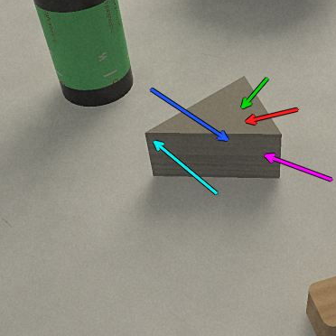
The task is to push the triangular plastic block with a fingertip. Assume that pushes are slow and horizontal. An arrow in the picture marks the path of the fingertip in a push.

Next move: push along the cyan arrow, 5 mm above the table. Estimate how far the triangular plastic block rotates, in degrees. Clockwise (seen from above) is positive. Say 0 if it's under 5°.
36
